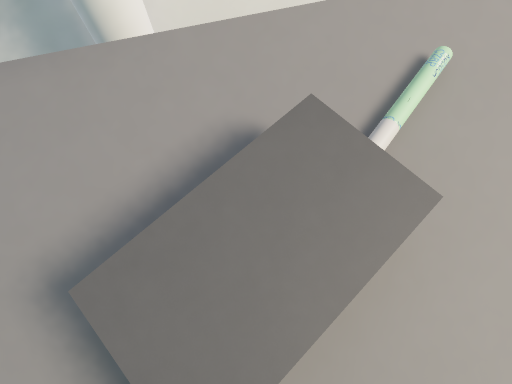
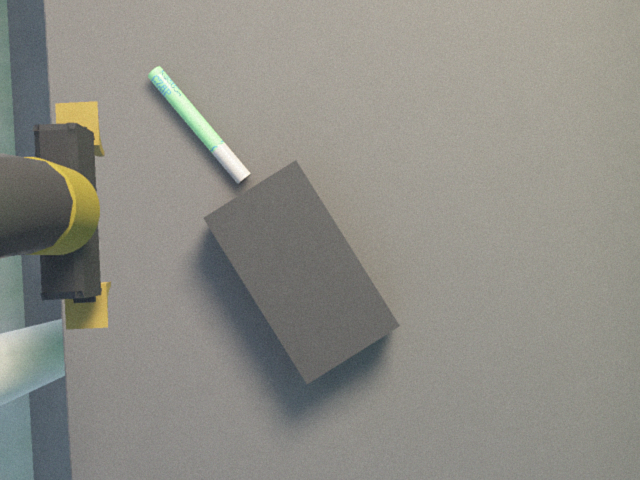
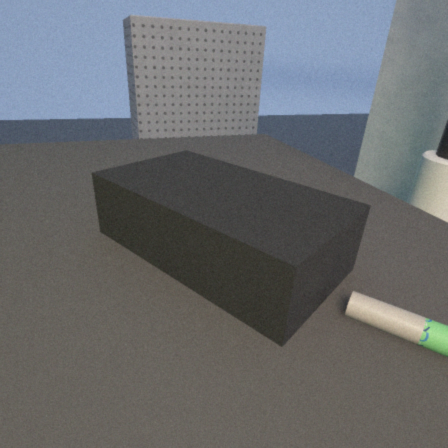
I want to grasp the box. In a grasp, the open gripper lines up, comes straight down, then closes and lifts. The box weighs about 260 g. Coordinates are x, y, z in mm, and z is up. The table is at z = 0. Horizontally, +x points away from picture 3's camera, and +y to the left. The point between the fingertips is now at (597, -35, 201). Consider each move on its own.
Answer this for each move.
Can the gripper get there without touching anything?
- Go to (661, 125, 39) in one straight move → No
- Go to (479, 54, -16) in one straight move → No
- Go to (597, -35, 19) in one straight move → Yes
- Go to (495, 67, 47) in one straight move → No
